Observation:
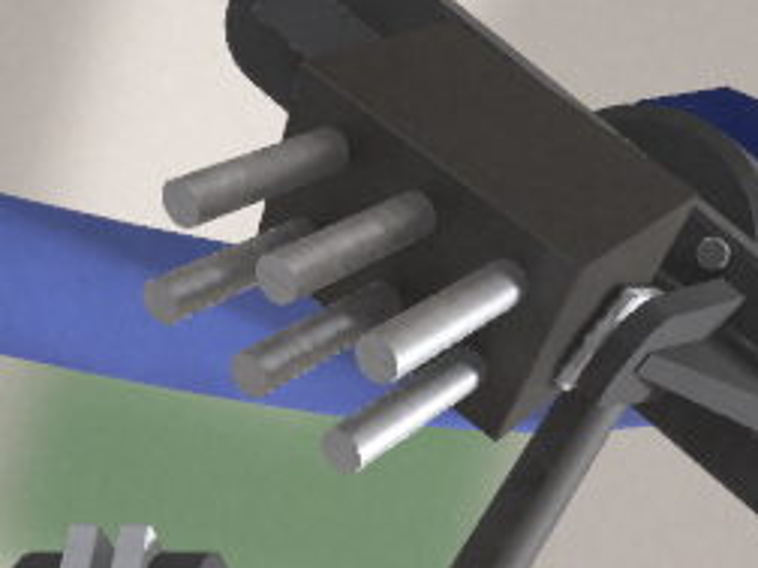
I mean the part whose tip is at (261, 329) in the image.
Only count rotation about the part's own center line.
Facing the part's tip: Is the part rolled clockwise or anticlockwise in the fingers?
Anticlockwise
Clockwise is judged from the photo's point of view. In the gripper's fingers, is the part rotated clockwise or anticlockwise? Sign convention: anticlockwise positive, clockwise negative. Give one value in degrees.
4
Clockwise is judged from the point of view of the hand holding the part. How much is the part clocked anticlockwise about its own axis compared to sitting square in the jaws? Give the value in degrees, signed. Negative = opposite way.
-4
